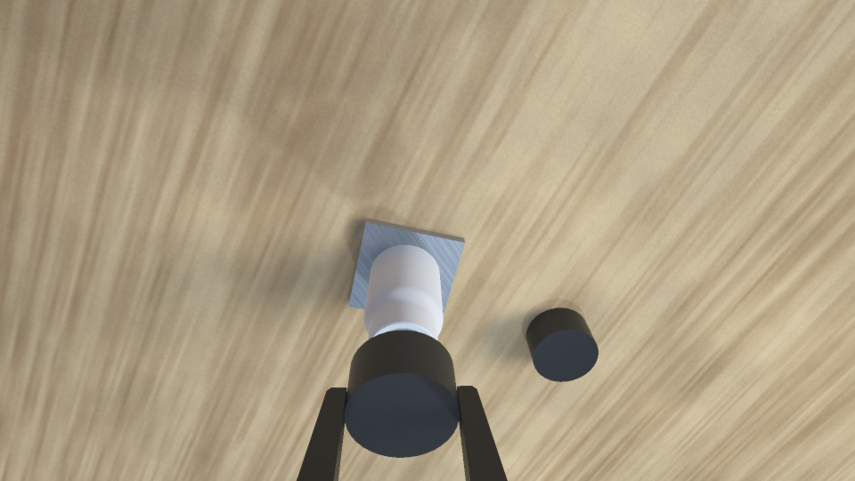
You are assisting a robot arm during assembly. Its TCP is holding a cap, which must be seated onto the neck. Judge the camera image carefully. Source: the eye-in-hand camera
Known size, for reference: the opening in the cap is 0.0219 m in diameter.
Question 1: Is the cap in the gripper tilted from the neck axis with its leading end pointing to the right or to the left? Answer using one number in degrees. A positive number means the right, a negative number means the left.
-1
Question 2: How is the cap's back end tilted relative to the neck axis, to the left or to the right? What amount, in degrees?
Right, 1°
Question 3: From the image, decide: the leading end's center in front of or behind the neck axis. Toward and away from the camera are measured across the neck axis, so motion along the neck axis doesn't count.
In front
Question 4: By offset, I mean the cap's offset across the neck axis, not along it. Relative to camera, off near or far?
Near
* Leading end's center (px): (402, 371)
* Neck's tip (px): (402, 352)
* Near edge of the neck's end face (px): (403, 323)
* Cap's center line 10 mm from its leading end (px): (402, 401)
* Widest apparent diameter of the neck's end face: 69 px
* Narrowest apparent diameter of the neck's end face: 55 px
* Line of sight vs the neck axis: 38°
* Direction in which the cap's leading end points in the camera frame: [-0.04, -0.47, 0.88]
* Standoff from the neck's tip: 27 mm
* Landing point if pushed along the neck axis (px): (404, 307)
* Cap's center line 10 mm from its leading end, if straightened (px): (401, 401)
